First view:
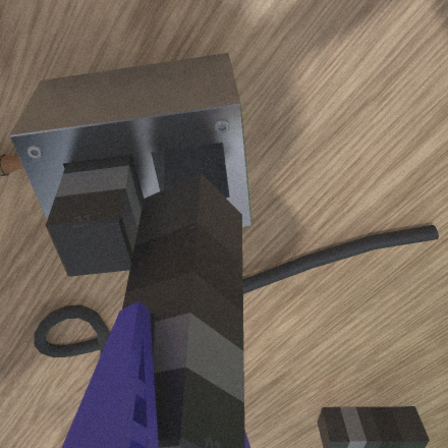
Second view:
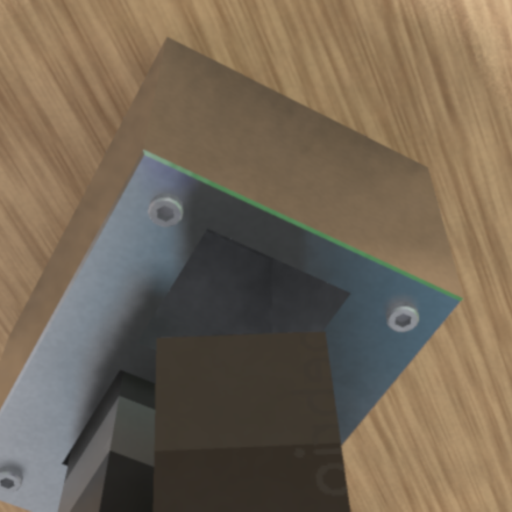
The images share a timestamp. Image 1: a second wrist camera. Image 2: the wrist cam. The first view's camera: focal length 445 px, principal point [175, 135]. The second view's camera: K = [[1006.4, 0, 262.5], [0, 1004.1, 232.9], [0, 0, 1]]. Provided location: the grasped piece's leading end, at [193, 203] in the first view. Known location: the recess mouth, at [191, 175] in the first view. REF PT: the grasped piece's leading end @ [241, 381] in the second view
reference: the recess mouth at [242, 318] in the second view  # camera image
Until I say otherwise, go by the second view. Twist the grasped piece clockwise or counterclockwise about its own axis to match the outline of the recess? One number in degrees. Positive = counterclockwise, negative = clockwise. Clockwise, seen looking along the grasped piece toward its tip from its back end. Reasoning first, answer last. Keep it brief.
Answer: Across its tip, its midline runs from [168, 384] to [313, 378]
Matched to the recess, that would run from [175, 362] to [303, 399]
So it's rolled about 28° counterclockwise
Answer: -28

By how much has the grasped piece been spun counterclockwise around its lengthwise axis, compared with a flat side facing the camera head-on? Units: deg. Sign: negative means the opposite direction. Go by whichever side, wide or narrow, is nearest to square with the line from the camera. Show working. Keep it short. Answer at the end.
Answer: Across its tip, its midline runs from [168, 384] to [313, 378]
Square to the camera, that would run from [168, 385] to [313, 376]
So it's rolled about 2° clockwise
Answer: -2

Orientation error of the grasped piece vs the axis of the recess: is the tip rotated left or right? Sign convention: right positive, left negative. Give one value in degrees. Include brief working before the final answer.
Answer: Tip at [241, 381]
10 mm back along its center line: [245, 455]
If it were straight, that would be at [239, 445]
The difference has a component of 6.5 px right
At about 9.41 px/mm, that's 6.5 / 9.41 = 0.7 mm
Its back end leans asin(0.7 / 10) = 4° that way, so its tip points left
Answer: -4

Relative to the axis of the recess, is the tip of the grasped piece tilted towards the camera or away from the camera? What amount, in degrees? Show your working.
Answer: If it were straight, the grasped piece would be seen about 42° from end-on
It's seen about 52° from end-on
Its back end leans 52 - 42 = 10° away from the camera, so its tip points towards the camera
Answer: Towards, 10°
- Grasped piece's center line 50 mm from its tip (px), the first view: [173, 426]
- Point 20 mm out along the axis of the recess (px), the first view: [194, 226]
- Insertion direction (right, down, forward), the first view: [0.00, -0.55, 0.83]
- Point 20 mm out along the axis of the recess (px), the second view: [238, 434]
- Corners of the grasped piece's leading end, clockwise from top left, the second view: [164, 337], [316, 331], [309, 421], [172, 427]
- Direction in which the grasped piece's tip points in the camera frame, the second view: [-0.06, -0.69, 0.72]
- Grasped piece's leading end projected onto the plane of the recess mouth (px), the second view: [243, 318]
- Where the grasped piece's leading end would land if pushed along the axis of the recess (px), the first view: [191, 175]
